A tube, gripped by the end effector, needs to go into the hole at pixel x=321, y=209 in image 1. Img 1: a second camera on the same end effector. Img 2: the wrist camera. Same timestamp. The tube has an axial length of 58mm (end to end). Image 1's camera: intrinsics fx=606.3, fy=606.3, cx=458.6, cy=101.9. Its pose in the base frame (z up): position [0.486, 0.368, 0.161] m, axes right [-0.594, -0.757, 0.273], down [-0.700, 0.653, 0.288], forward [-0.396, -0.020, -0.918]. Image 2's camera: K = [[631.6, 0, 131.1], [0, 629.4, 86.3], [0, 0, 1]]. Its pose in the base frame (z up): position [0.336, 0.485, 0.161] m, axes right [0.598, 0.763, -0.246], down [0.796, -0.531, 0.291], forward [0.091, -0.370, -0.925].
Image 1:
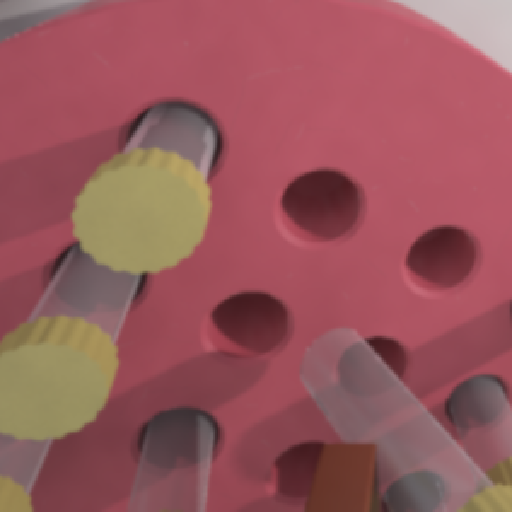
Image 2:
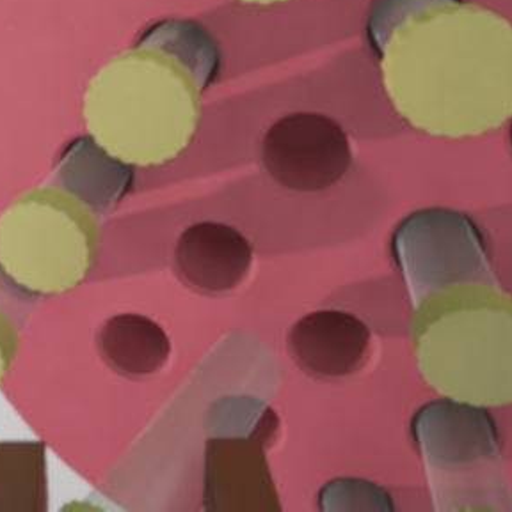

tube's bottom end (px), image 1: (330, 356)
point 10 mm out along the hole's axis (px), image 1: (324, 230)
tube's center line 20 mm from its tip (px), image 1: (375, 414)
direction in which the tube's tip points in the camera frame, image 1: [-0.60, -0.24, 0.76]
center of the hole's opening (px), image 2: (244, 427)
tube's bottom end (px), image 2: (251, 359)
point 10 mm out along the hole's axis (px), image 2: (240, 462)
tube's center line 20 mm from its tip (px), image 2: (205, 420)
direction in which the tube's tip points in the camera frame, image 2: [0.58, -0.25, 0.78]
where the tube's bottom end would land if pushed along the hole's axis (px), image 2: (254, 325)
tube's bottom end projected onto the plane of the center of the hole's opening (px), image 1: (326, 324)
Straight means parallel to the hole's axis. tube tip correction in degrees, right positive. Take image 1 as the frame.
21
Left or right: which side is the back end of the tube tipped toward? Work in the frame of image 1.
Right
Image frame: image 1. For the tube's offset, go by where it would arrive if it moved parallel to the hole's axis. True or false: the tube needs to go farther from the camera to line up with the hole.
False
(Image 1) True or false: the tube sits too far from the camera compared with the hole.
True
